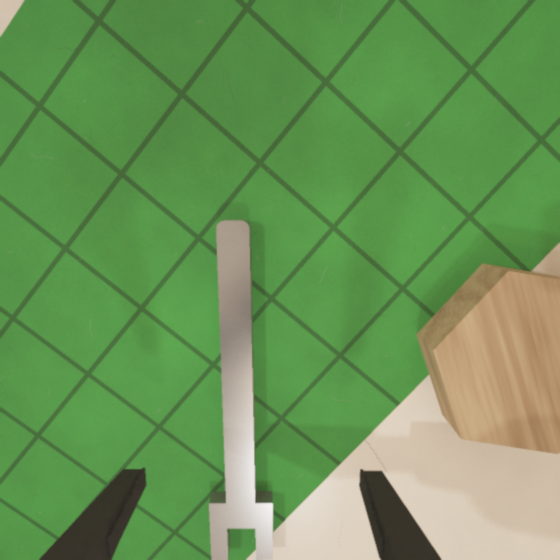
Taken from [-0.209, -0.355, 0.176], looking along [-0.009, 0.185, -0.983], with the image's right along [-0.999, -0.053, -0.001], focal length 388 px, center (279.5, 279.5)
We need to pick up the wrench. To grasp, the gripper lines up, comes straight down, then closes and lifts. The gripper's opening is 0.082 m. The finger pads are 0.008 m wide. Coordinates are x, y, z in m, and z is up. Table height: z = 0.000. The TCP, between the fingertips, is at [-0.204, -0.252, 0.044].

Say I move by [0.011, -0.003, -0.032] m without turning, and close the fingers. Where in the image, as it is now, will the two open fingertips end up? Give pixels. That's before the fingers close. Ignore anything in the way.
[144, 422] and [321, 423]

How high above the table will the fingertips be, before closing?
0.012 m

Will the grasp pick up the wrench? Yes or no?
No

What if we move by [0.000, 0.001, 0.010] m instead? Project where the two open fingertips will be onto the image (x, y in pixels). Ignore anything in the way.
[136, 497] and [364, 499]

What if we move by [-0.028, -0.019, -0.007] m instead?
[223, 424] and [431, 425]

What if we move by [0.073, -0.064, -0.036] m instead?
[8, 285] and [192, 286]

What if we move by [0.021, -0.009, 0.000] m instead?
[89, 452] and [305, 453]
